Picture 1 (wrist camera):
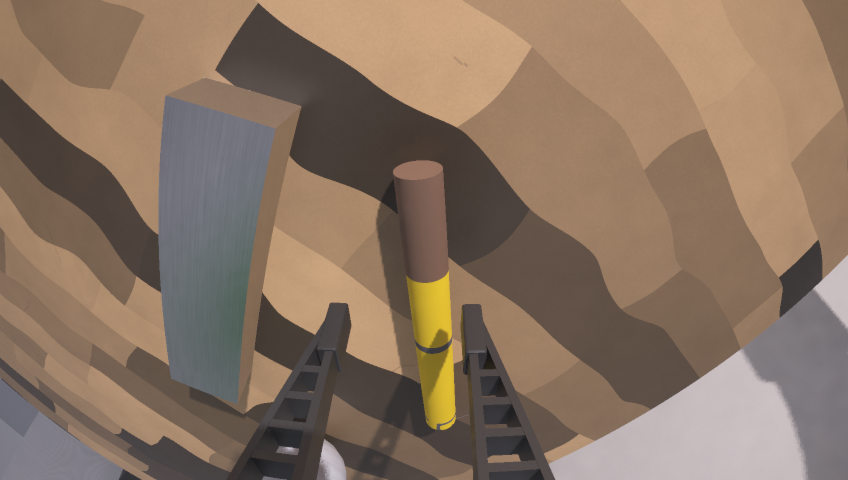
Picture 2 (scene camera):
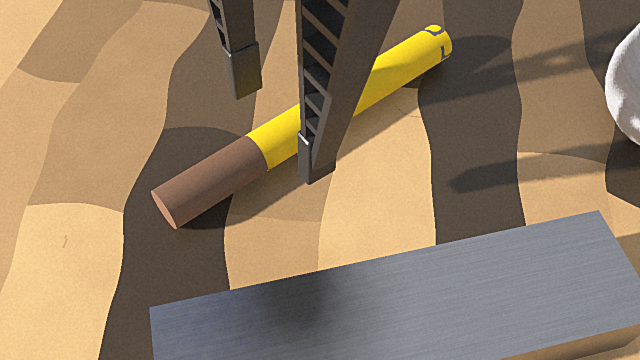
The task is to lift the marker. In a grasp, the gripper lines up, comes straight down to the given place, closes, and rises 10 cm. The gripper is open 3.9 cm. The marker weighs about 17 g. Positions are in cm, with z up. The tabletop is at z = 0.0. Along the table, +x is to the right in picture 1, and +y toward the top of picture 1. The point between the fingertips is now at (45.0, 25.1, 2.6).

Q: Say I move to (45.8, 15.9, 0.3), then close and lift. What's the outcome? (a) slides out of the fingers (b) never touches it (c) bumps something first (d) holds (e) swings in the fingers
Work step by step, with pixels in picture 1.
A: Open fingertips: (392, 408) and (464, 409)
Their height above the table: 0.3 cm
Way in: clear.
The fingers overlap it by 1.3 cm from their tips.
Width at the pads: 1.5 cm
Once gripped, the pads press on it head-on.
Weight: about 17 g
Center of mass: (432, 326), 6.9 cm horizontally from the middle of where it's gripped
The pads can hold that.
Answer: d
